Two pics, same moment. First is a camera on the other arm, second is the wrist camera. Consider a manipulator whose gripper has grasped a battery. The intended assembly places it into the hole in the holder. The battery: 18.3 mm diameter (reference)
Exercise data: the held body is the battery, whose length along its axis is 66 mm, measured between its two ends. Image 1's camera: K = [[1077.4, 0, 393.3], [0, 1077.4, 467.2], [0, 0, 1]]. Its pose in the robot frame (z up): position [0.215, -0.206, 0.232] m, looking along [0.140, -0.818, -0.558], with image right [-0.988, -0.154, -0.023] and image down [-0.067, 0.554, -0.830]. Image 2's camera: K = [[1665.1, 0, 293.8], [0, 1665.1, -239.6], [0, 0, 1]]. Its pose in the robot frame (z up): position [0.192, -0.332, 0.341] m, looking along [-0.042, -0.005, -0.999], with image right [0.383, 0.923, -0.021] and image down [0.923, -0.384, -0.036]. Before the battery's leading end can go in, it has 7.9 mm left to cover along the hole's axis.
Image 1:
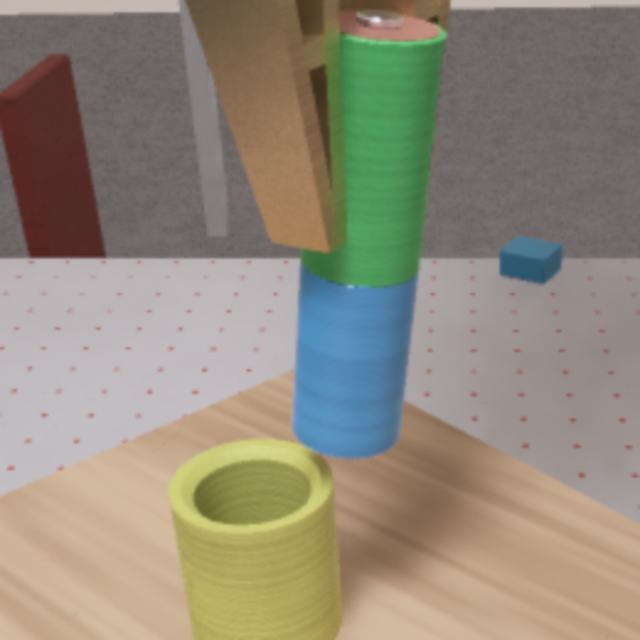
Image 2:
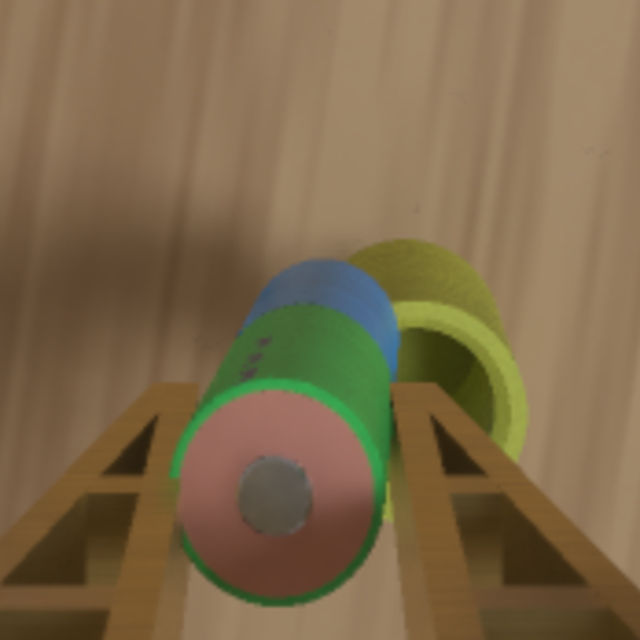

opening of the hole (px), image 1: (251, 483)
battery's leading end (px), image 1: (346, 430)
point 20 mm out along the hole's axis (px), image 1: (239, 380)
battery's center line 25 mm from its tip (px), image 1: (357, 294)
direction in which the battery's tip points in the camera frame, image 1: [-0.09, 0.82, 0.56]
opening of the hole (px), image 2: (416, 412)
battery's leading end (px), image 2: (323, 335)
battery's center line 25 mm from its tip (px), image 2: (309, 382)
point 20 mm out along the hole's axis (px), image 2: (425, 474)
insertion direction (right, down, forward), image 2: [0.02, 0.04, 1.00]
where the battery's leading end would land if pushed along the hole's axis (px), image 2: (323, 316)
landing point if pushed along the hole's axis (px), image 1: (348, 469)
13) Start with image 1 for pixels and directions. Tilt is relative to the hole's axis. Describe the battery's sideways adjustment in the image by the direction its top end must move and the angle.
Left, 7°
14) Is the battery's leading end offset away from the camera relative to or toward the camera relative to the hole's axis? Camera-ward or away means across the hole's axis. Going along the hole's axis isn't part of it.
away
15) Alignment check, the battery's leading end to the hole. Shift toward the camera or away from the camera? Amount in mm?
toward, 2 mm
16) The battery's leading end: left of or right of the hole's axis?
right
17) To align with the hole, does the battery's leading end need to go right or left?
left
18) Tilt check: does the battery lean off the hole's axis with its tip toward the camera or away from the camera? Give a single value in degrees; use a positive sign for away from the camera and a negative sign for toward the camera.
1
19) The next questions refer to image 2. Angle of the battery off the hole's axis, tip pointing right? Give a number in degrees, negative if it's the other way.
3
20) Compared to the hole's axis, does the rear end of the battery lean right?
no
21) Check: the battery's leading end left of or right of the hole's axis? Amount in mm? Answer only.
left, 11 mm
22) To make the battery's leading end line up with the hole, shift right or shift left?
right
